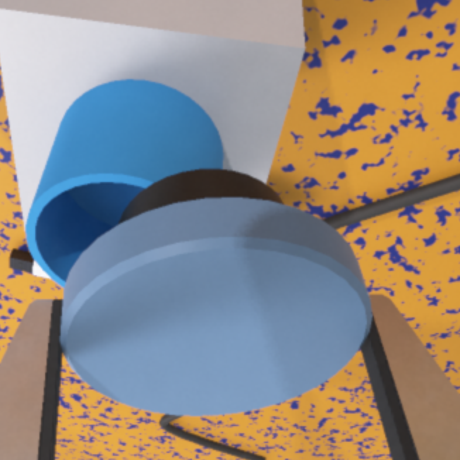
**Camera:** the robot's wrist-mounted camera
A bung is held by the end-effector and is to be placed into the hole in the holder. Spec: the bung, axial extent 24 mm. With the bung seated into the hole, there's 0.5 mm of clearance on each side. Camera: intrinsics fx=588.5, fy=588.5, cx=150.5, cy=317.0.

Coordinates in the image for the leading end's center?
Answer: [202, 236]

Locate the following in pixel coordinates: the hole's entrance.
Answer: [120, 249]

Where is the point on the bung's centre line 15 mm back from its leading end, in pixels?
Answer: [209, 304]

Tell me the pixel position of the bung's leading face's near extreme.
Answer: [218, 168]

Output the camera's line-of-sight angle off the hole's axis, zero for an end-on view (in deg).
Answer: 48

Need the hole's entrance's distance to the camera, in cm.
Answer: 11.8 cm

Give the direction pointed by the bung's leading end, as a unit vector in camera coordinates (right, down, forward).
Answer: [-0.03, -0.81, 0.59]

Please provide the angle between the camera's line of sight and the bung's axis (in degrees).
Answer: 46

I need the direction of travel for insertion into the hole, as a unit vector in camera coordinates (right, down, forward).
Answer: [0.12, -0.79, 0.60]

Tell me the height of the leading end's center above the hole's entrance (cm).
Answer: 0.54

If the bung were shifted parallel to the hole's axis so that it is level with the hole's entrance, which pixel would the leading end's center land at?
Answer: [204, 214]

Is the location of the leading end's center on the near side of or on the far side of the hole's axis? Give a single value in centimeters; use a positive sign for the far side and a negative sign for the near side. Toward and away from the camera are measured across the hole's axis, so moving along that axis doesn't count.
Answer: -1.27

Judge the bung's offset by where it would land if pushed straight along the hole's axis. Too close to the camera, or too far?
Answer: Too close.

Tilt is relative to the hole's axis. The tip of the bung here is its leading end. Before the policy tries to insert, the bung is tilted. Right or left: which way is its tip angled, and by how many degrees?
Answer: Left, 8 degrees

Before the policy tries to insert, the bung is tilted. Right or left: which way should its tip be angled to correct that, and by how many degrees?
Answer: Right, 8 degrees

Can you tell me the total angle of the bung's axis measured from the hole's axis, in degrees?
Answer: 8
